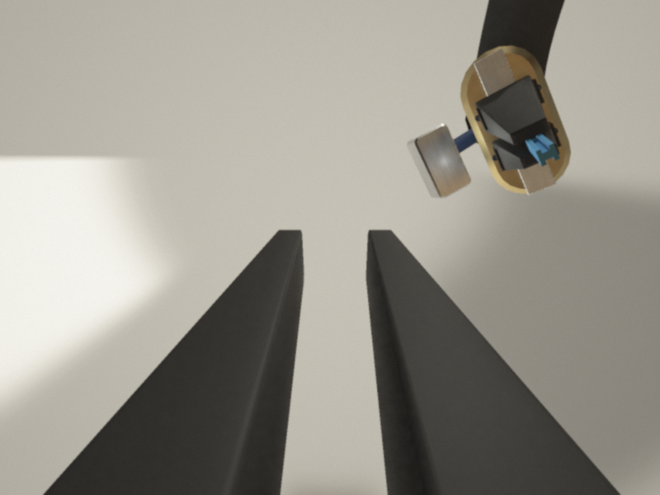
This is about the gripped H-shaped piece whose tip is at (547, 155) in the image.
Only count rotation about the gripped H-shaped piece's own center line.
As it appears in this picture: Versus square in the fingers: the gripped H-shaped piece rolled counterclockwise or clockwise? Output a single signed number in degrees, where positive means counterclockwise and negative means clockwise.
2
